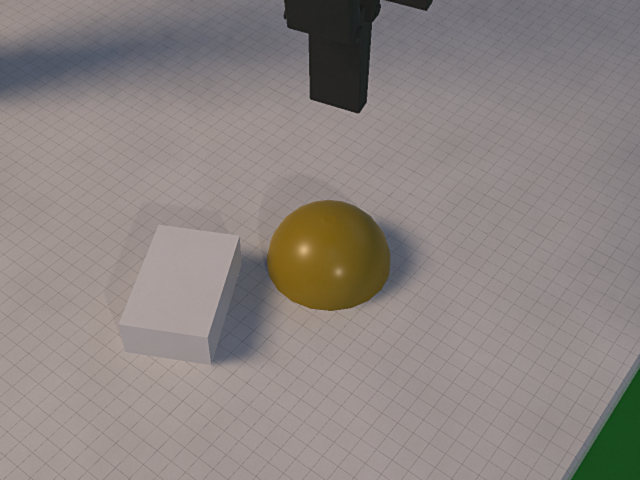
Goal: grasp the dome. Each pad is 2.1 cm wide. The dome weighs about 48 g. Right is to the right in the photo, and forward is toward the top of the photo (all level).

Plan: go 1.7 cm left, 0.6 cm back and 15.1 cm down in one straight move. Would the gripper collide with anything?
Yes
